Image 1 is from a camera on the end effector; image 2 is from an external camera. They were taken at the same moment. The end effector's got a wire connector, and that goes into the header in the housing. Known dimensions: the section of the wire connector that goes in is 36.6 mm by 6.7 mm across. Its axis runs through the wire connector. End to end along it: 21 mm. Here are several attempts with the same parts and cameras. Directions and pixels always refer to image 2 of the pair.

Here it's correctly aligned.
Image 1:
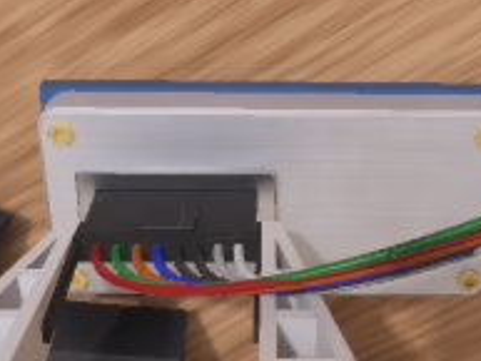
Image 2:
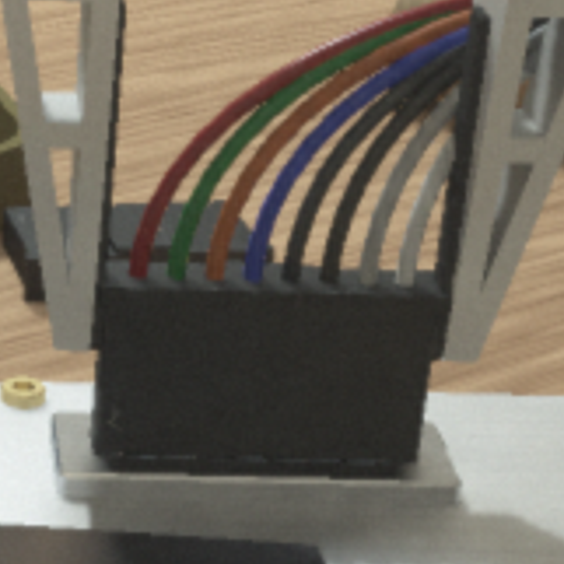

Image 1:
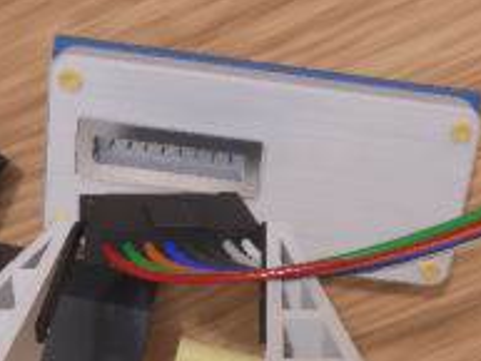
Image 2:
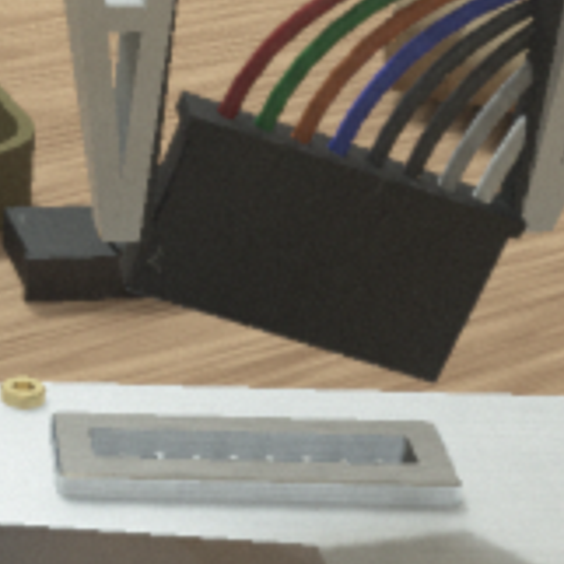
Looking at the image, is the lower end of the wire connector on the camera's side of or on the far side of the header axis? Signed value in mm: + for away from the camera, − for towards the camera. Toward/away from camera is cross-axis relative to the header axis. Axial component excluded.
-5.2

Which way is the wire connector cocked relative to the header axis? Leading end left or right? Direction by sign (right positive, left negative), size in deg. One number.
-17

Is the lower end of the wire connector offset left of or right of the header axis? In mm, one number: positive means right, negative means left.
1.2
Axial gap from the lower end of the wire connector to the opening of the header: 17.7 mm

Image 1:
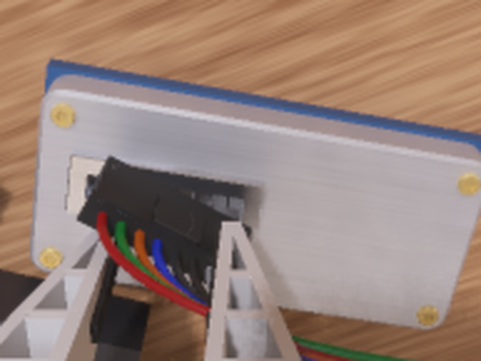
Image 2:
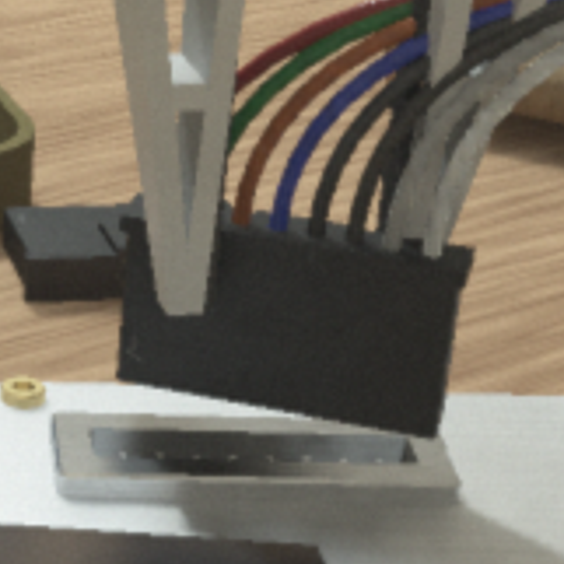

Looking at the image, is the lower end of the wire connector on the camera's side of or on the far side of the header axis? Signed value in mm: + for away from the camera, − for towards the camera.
2.7

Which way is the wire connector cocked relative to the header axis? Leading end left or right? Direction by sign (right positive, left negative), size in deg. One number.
0

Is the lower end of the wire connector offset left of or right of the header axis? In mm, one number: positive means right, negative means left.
2.2

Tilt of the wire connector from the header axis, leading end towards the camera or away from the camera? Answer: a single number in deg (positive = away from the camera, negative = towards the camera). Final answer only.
0
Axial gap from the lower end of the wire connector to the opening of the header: 4.9 mm

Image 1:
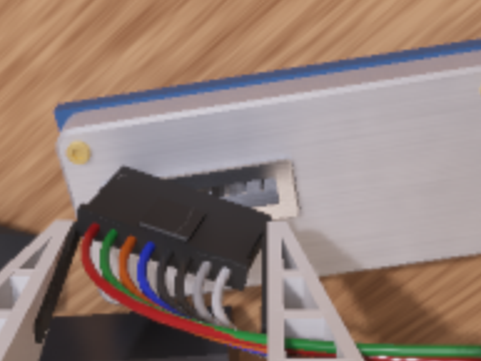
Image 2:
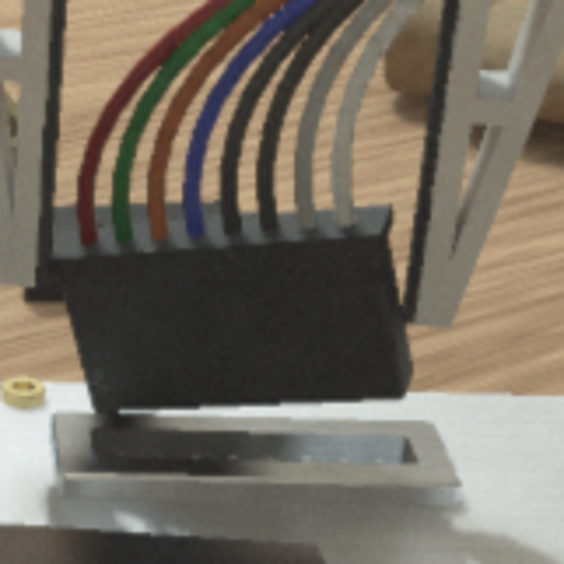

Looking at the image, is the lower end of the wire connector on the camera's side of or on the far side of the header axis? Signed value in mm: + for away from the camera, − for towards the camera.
2.9

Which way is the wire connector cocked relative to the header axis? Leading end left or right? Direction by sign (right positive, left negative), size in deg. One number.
16

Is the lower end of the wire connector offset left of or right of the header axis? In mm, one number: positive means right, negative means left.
-0.9

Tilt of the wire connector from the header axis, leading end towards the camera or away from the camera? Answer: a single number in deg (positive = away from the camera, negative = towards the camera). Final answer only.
4
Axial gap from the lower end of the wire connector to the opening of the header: 5.2 mm
